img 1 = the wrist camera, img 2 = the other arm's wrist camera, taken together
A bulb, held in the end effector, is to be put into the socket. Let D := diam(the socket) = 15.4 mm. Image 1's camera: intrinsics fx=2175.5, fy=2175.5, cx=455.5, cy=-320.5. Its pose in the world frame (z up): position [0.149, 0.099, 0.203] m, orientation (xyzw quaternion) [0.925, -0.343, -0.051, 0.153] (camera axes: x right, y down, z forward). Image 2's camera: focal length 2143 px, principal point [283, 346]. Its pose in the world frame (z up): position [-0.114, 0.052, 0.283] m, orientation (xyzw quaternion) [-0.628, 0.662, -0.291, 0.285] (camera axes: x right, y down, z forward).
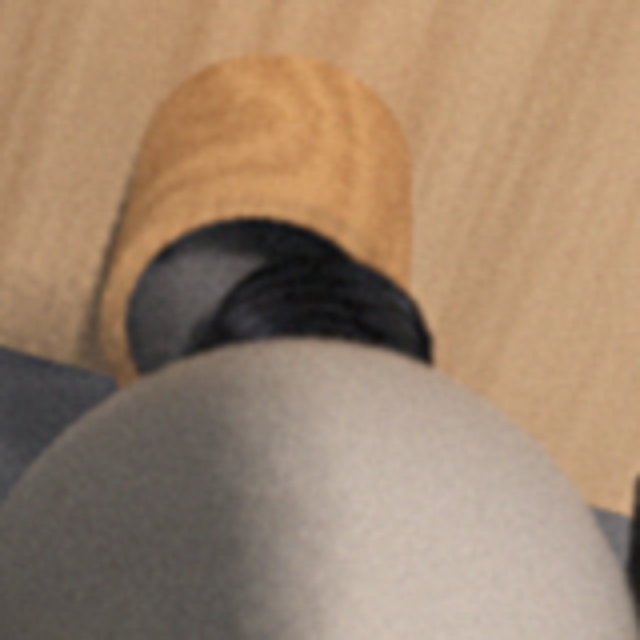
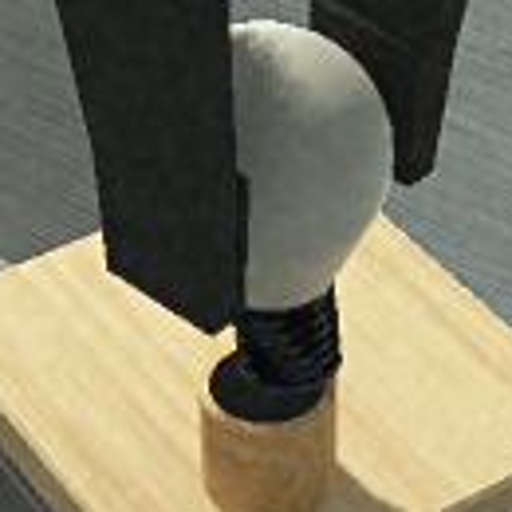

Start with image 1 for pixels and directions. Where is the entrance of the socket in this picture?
[255, 329]

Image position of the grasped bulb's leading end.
[316, 356]

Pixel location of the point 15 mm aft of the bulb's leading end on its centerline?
[306, 498]

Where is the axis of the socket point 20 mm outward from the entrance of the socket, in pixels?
[224, 568]

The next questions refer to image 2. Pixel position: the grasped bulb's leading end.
[291, 365]

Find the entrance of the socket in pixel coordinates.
[267, 382]

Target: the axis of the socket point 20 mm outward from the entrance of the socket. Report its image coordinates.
[264, 264]

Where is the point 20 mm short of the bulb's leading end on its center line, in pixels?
[274, 237]

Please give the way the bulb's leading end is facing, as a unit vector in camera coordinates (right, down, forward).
[0.11, 0.80, 0.59]

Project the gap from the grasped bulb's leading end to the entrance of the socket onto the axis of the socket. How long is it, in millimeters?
1.0 mm

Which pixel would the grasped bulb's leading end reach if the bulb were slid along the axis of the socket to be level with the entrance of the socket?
[291, 371]

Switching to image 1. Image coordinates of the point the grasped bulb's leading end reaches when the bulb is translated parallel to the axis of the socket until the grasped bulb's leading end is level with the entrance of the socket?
[317, 345]

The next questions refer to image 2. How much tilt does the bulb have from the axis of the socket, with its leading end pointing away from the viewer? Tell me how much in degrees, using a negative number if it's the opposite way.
-5.8

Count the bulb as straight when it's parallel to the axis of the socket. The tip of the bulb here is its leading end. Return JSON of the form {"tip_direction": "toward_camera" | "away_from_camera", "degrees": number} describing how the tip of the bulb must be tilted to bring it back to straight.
{"tip_direction": "away_from_camera", "degrees": 5.8}

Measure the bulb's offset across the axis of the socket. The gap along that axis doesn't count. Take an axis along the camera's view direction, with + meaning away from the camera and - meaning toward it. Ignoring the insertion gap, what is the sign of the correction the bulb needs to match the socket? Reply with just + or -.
-

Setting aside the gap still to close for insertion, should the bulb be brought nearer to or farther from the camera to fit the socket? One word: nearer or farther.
nearer

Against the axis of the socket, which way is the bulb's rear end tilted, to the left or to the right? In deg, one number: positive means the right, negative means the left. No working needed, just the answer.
-5.5
